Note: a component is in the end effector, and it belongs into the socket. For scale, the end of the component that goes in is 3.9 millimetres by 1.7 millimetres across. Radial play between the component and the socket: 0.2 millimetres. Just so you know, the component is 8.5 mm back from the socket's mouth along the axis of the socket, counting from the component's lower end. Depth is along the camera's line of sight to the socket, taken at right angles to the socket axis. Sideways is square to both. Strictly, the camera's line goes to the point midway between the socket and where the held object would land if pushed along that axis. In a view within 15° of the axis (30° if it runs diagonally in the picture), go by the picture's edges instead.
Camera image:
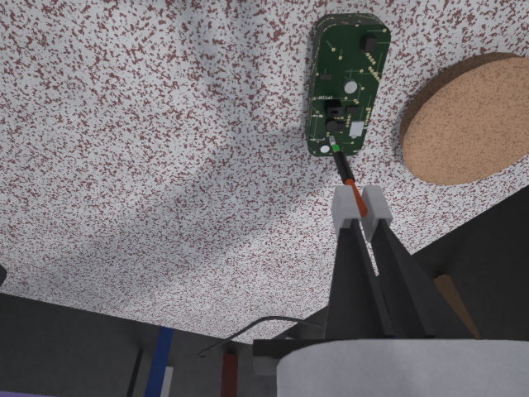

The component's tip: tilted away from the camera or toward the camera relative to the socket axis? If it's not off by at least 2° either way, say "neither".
neither

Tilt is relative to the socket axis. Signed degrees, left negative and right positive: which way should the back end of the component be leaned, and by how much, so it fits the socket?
-2°

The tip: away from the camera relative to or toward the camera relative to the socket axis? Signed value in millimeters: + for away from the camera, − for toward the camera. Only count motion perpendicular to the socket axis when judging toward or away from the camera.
+17.0

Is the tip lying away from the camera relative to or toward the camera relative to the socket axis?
Away

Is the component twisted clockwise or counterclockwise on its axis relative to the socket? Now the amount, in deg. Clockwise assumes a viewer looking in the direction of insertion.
Can't tell exactly from this view: probably between 32° clockwise and 10° counterclockwise. I'd look again from closer, or from another side.
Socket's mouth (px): (334, 112)
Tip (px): (335, 145)
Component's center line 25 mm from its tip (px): (345, 171)
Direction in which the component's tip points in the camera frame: [-0.06, -0.71, 0.70]
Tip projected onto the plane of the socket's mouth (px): (332, 137)
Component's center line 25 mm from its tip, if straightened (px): (343, 171)
